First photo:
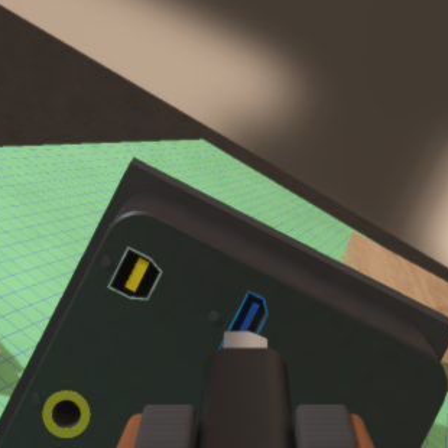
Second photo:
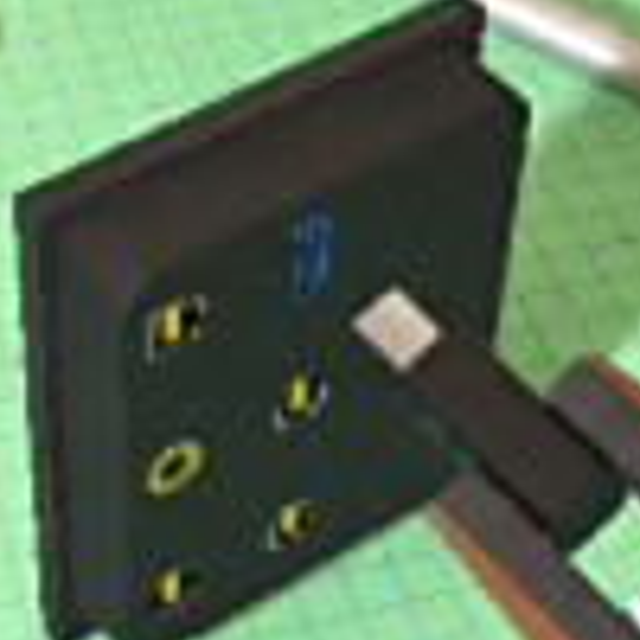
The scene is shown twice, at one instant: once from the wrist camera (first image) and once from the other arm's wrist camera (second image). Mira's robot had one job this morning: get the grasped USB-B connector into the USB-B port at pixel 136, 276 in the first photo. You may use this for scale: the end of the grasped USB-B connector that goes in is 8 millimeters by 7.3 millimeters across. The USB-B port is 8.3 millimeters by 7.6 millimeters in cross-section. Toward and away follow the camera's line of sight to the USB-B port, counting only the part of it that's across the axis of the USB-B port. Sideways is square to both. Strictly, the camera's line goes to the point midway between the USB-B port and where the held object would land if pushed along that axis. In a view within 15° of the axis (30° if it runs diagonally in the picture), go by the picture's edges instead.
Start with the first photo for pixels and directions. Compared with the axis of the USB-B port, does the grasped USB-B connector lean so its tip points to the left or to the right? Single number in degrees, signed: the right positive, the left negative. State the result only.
0.0

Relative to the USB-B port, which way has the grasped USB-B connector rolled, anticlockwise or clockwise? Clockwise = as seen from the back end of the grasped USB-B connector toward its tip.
anticlockwise

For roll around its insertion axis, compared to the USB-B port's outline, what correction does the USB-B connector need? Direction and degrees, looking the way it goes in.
Clockwise 27.0°

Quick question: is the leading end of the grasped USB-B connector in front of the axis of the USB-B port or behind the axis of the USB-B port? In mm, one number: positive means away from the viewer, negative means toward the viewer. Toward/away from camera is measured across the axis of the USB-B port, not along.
+3
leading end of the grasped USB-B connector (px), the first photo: [245, 354]
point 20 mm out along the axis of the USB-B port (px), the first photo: [117, 321]
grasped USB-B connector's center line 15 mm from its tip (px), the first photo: [245, 403]
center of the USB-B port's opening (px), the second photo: [175, 326]
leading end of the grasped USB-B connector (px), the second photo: [381, 316]
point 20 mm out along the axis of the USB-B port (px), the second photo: [261, 416]
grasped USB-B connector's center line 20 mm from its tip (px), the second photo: [476, 406]
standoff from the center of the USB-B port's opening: 17 mm
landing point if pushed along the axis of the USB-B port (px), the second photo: [304, 243]
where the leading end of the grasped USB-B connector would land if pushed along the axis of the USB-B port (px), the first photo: [245, 311]
